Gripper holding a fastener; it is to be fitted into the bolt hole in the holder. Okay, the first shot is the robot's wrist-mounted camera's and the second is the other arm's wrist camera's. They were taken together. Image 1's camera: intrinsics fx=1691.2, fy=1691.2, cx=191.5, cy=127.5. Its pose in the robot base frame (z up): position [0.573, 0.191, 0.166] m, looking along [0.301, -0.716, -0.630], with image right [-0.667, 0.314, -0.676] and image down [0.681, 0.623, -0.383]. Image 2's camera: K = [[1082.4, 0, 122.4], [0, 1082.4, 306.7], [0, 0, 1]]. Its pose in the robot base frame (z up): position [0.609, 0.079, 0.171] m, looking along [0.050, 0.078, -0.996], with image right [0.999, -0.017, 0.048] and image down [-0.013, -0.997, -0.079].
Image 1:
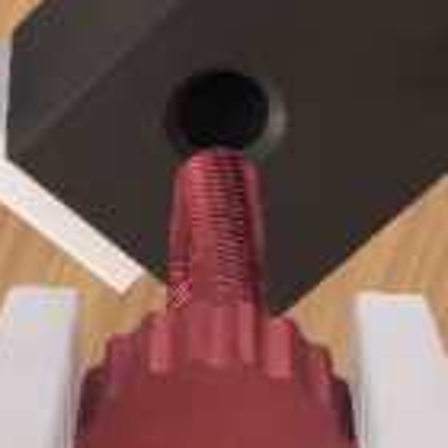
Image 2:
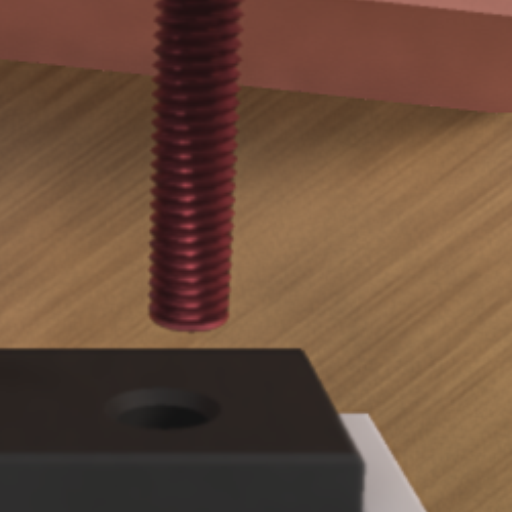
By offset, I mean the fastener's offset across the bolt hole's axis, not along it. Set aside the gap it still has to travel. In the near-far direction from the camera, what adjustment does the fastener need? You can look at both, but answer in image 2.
Move it nearer the camera.
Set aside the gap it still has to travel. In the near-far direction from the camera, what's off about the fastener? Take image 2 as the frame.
It's too far from the camera.
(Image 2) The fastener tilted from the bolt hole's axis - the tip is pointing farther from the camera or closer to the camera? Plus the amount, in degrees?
farther, 7°
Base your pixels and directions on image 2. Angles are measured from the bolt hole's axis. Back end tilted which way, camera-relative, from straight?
Toward the camera.
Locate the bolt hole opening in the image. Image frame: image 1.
(224, 119)
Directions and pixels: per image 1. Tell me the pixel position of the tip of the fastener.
(218, 186)
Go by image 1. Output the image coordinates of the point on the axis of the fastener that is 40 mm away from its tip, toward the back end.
(214, 433)
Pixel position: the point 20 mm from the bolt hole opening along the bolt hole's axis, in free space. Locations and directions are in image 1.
(245, 227)
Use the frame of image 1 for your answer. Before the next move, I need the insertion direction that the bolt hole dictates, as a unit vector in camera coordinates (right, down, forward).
[-0.07, -0.46, 0.89]
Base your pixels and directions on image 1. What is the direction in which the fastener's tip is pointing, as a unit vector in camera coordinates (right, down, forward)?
[0.02, -0.39, 0.92]
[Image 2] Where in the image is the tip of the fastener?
(188, 317)
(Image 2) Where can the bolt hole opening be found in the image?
(162, 407)
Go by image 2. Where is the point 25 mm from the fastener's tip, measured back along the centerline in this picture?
(197, 54)
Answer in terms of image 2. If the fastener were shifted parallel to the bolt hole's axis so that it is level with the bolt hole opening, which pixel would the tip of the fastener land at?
(187, 405)
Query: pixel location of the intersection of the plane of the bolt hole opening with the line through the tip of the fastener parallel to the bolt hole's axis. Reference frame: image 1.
(210, 139)
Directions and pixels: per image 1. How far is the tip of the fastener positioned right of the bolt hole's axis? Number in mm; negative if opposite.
-2
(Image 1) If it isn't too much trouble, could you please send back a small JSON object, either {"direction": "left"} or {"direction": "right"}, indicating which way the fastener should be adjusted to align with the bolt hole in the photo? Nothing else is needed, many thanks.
{"direction": "right"}
